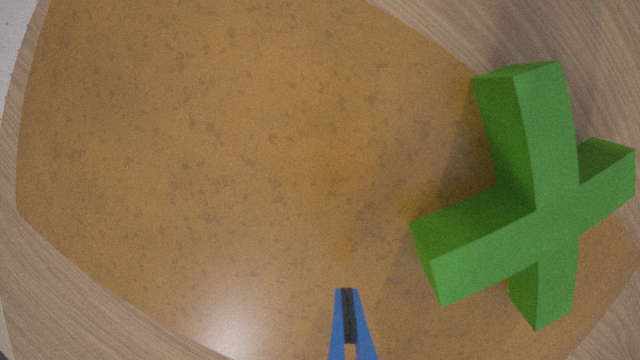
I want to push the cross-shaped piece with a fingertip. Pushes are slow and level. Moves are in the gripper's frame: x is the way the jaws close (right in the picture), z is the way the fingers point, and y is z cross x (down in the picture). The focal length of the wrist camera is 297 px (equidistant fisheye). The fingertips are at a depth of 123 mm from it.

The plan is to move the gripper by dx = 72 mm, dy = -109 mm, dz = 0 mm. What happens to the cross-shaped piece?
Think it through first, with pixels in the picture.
The push goes from (345, 293) to (530, 46).
In the picture, it goes mostly up.
The center of mass is at (538, 210).
The push's line passes left of the center of mass.
Pushing up, left of the center of mass, turns it clockwise.
Answer: It slides, and turns clockwise by about 20° (seen from above).
